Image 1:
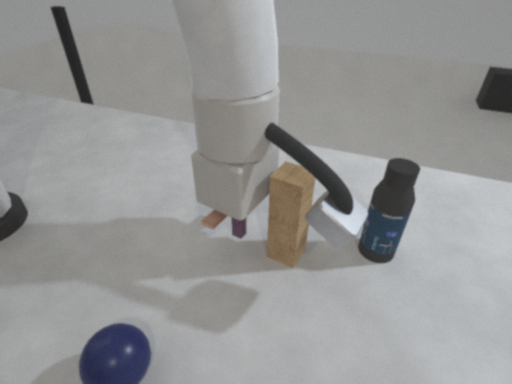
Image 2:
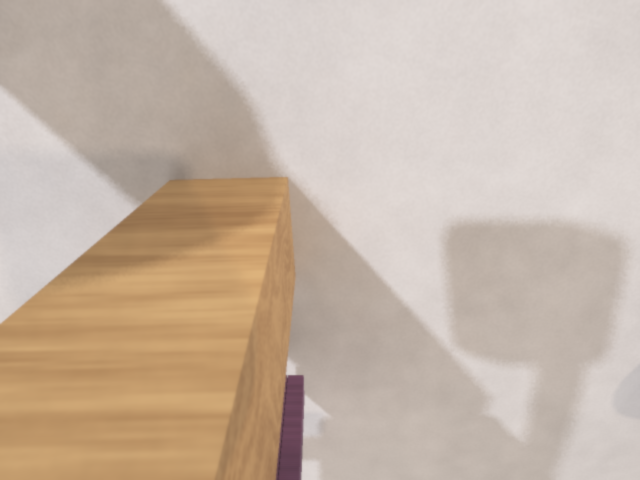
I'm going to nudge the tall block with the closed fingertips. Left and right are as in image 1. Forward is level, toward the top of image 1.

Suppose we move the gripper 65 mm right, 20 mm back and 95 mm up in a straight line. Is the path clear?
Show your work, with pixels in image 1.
Path of the gripper's tip: (239, 234) to (308, 173)
Height above the table: 11 mm to 106 mm
After 16 mm, the body of the gripper hits the tall block at (285, 163).
Answer: No
